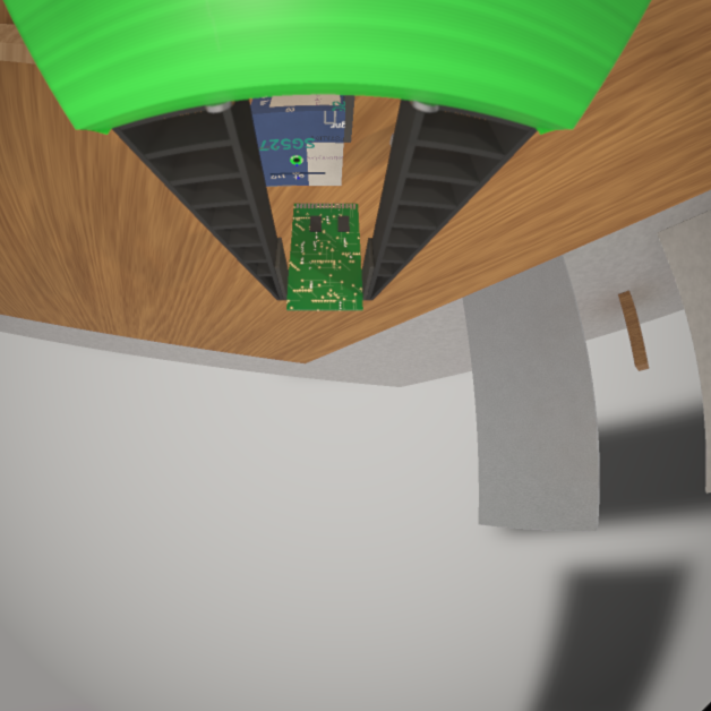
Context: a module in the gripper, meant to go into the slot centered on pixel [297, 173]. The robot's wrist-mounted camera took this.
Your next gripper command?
Move the module 17.0 mm left and 10.6 mm away from the camera. Then slide it straight in.
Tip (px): [326, 203]
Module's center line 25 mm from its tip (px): [325, 241]
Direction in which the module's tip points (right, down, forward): [-0.01, -0.96, 0.29]
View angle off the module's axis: 48°
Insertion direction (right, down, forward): [-0.01, -0.96, 0.29]
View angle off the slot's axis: 43°
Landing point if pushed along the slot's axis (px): [326, 162]
